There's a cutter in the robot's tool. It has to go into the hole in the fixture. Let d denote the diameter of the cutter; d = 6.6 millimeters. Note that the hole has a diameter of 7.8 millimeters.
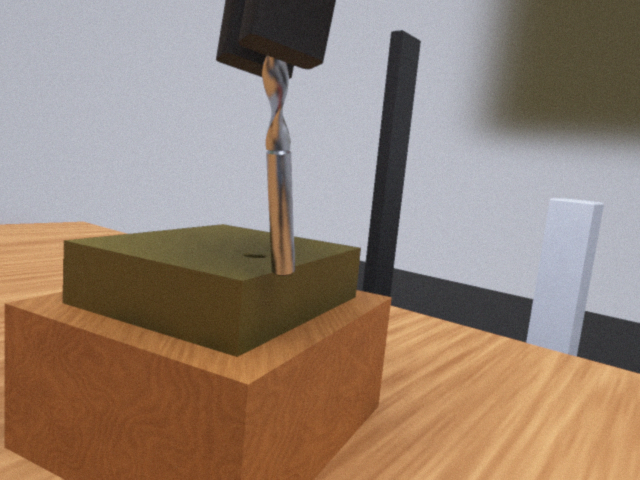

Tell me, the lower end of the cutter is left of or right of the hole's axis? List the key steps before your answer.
Lower end at [283, 272], hole at [254, 255]
Gap along the axis ≈ 1.7 mm
Pushed straight in, it lands at [282, 278]
Its miss has a component of 29.5 px right
Scale that way ≈ 3.23 px/mm
Offset = 29.5 / 3.23 = 9.1 mm
So: right
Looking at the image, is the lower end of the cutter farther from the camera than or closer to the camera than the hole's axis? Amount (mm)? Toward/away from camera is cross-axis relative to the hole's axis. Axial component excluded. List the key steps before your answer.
Lower end at [283, 272], hole at [254, 255]
Gap along the axis ≈ 1.7 mm
Pushed straight in, it lands at [282, 278]
Its miss has a component of 20.5 px closer to the camera
Scale that way ≈ 0.67 px/mm
Offset = 20.5 / 0.67 = 30.6 mm
So: 30.6 mm closer
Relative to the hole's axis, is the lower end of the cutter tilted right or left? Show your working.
Lower end at [283, 272]
50 mm back along its center line: [276, 87]
If it were straight, that would be at [299, 89]
The difference has a component of 23.7 px left
At about 3.91 px/mm, that's 23.7 / 3.91 = 6.1 mm
Its top leans asin(6.1 / 50) = 7° that way, so its lower end points right
So: right
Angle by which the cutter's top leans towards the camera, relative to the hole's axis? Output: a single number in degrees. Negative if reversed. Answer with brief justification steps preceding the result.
If it were straight, the cutter would be seen about 77° from end-on
It's seen about 66° from end-on
Its top leans 77 - 66 = 11° closer to the camera, so its lower end points farther from the camera
So: 11
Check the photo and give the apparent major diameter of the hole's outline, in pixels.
23
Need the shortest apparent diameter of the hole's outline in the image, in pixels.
4
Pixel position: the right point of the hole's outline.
[266, 256]
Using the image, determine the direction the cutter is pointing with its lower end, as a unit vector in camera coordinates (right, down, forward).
[0.01, 0.94, 0.34]
